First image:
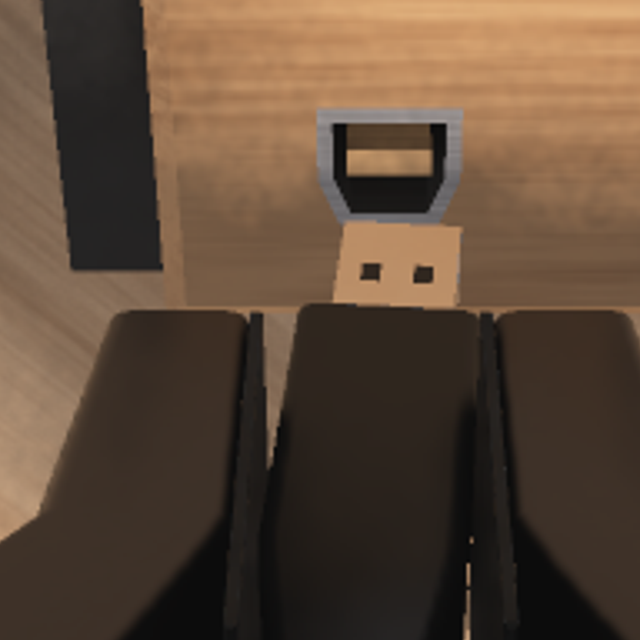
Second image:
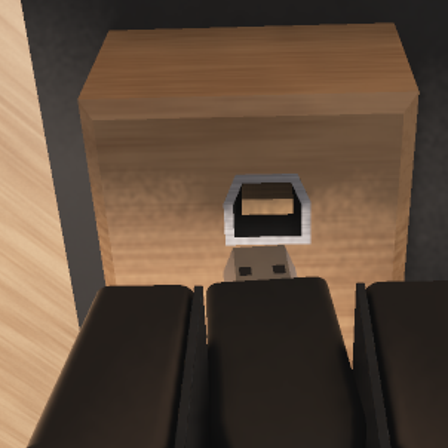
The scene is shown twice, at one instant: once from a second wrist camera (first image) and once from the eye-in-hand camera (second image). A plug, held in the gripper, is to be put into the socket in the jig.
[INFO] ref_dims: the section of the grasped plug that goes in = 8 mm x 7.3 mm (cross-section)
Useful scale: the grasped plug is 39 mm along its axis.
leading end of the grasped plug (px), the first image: (403, 263)
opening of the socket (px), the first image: (389, 168)
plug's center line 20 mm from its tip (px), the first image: (379, 461)
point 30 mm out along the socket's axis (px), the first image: (392, 407)
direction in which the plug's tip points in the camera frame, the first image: [0.08, -0.68, 0.73]
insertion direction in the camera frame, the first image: [0.00, -0.61, 0.80]
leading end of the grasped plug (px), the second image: (259, 274)
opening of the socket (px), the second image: (267, 210)
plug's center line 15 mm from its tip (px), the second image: (270, 350)
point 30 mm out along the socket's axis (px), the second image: (266, 369)
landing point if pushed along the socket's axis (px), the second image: (260, 212)
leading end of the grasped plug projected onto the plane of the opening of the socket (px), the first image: (400, 165)
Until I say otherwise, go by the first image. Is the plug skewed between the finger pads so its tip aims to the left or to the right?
right
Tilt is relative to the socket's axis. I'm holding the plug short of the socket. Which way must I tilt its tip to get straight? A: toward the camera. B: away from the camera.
B
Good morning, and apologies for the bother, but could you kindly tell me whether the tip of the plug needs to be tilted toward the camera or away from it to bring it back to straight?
Away
